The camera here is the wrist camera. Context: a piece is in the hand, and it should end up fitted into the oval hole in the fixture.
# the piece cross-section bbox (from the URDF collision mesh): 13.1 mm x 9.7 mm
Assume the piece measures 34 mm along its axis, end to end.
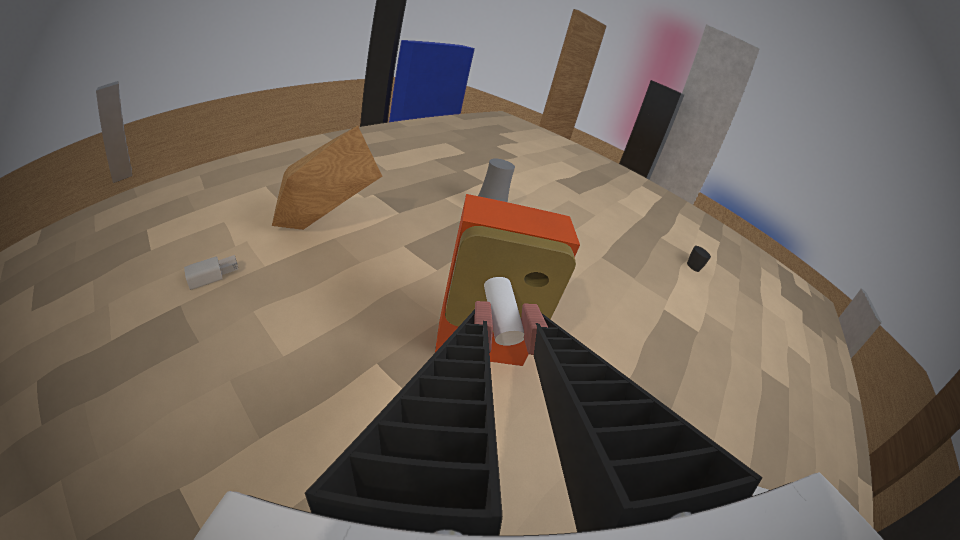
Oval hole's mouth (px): [536, 279]
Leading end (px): [497, 284]
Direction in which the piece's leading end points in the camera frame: [-0.13, -0.63, 0.76]
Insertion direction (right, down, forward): [0.02, -0.61, 0.79]
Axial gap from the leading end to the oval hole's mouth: 9.5 mm
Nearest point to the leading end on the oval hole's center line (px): [538, 292]

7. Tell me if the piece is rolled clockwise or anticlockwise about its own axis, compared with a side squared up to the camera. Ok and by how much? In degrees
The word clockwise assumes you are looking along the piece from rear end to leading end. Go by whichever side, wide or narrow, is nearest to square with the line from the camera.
Clockwise, 15 degrees

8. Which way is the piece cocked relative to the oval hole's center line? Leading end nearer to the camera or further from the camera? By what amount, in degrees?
Nearer, 3 degrees

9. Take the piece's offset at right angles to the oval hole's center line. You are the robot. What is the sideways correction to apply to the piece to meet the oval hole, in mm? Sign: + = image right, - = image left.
+19.9 mm

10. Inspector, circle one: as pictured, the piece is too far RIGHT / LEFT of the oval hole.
Left

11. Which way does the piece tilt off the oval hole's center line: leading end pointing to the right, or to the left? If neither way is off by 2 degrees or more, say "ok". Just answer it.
Left

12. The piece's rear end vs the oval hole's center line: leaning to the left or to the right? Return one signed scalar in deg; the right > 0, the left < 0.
8

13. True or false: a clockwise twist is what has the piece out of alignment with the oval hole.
False

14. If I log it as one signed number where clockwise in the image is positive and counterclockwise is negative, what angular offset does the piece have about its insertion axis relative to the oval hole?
-9°

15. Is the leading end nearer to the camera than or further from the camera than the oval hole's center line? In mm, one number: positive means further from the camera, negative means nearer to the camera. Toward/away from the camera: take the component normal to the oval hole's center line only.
-7.3

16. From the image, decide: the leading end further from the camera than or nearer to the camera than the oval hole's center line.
Nearer
